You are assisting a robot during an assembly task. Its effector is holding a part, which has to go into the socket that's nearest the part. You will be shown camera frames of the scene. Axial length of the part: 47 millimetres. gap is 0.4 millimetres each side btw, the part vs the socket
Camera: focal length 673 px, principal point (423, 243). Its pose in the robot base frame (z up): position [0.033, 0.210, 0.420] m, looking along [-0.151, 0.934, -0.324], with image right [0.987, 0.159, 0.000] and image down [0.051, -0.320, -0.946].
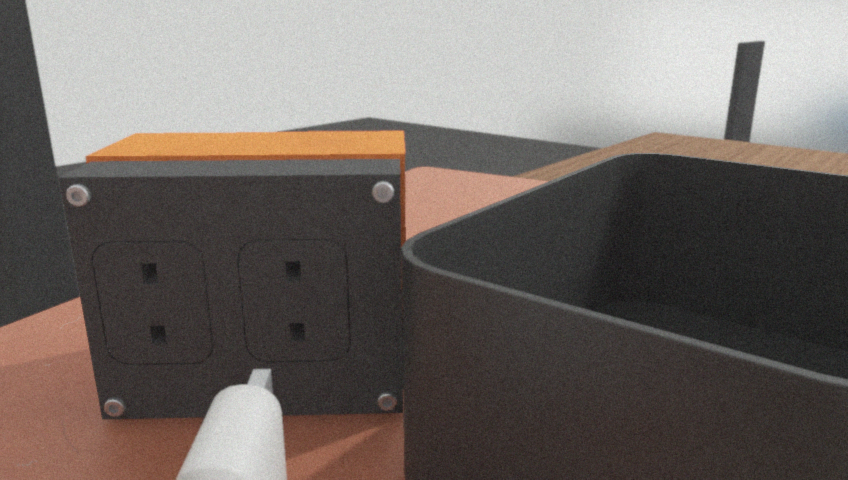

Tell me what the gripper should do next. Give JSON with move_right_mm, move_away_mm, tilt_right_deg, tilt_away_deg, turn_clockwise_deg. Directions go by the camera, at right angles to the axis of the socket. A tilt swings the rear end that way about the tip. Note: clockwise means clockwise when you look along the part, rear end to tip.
{"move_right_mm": -2.7, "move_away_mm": -2.1, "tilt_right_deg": 0, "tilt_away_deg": 0, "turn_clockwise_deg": 0}
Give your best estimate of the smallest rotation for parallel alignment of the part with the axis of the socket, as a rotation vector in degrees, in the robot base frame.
[0, 0, 0]
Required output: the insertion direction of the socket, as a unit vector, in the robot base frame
[-0.20, 0.98, 0.00]
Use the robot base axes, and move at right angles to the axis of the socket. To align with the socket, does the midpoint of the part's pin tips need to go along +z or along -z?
+z
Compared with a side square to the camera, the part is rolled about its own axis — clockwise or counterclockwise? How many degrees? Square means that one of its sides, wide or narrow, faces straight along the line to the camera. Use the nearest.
19.2° counterclockwise
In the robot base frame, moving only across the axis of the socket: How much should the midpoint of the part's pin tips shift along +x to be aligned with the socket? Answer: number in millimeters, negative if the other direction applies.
-1.8
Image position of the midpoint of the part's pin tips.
(267, 419)
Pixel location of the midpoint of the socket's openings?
(295, 302)
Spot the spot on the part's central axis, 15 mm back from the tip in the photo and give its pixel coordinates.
(254, 458)
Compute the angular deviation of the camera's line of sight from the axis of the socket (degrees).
25.3
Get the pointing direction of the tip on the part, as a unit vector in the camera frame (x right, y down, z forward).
[-0.04, -0.32, 0.95]
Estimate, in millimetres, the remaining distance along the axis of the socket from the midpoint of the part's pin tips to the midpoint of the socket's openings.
63.5 mm
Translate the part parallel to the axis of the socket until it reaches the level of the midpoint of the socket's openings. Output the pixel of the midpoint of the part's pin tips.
(301, 310)
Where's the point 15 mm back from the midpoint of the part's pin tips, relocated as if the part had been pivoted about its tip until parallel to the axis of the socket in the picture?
(254, 458)
